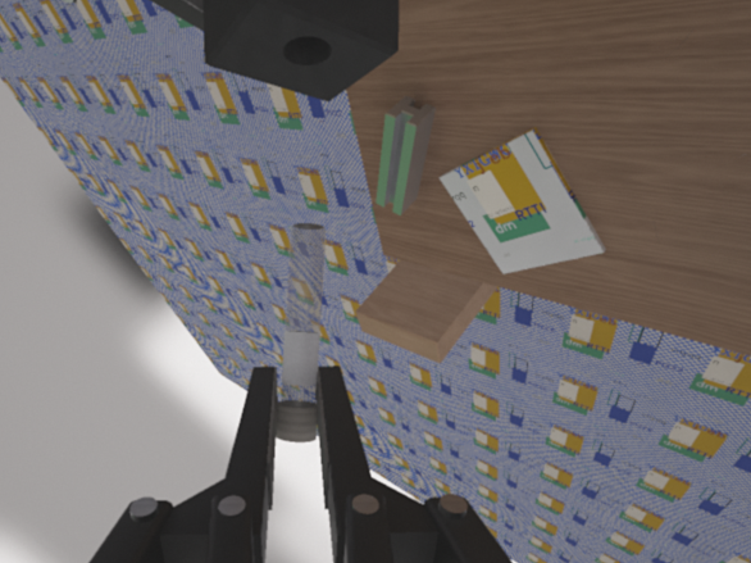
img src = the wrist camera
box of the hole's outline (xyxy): [282, 36, 331, 65]
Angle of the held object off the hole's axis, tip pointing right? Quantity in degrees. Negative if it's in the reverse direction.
4
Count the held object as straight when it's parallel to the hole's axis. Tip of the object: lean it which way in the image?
Left
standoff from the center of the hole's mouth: 45.5 mm
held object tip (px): (308,226)
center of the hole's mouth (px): (307,51)
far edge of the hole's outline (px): (307,65)
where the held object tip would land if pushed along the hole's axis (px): (307,52)
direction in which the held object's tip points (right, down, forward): [0.06, -1.00, -0.07]
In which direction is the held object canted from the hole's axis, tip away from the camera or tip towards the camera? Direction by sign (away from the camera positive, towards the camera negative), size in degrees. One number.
-1
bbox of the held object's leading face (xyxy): [292, 223, 324, 229]
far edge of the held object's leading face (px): (308,229)
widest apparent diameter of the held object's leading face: 32 px
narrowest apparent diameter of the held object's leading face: 6 px
